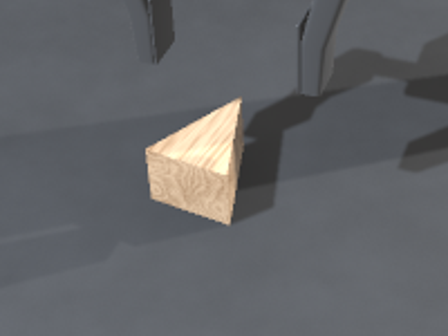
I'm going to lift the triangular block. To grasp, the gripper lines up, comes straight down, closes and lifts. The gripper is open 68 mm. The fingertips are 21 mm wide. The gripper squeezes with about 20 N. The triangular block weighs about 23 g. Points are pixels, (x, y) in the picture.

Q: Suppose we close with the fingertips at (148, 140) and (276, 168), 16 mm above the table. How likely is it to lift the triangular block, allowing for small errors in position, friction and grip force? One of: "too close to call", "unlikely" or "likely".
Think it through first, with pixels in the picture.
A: Way in: clear.
The fingers overlap it by 16 mm from their tips.
Width at the pads: 30 mm
Once gripped, the pads press on it about 20° from head-on.
Weight: about 23 g
Center of mass: (206, 164), 7 mm horizontally from the middle of where it's gripped
The pads can hold that.
Answer: likely
